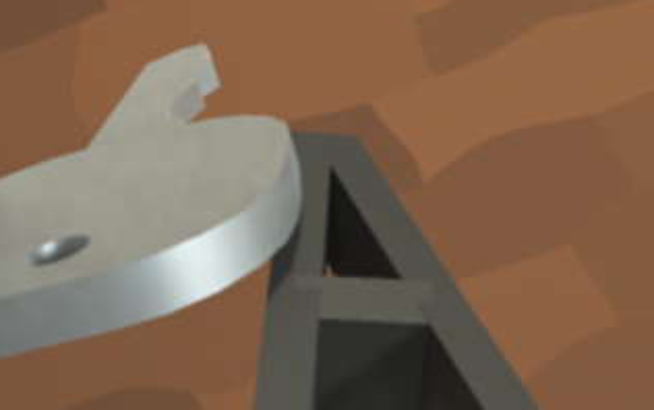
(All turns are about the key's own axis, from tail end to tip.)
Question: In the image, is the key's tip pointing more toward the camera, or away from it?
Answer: away

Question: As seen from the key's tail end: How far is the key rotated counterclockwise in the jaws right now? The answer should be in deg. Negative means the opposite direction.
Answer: 18

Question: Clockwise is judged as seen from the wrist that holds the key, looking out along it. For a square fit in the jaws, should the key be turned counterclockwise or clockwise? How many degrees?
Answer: 18° clockwise

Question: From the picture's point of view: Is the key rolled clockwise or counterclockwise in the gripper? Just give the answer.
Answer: counterclockwise
